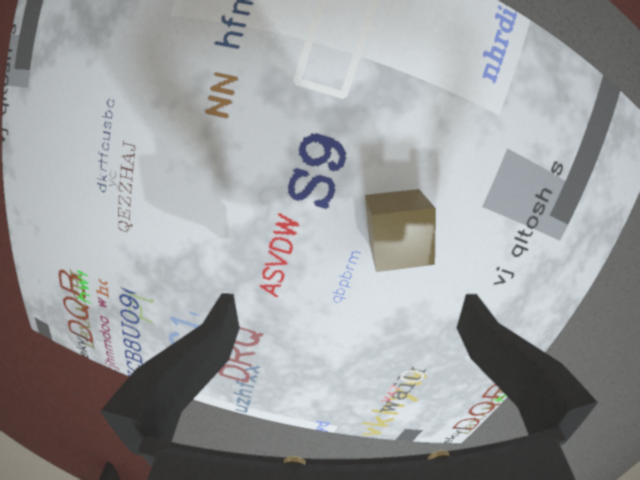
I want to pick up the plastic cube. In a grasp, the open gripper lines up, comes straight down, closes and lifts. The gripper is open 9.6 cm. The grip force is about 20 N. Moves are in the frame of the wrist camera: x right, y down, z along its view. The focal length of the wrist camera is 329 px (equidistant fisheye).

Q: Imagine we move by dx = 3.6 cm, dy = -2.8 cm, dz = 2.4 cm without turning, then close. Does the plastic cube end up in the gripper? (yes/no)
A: yes
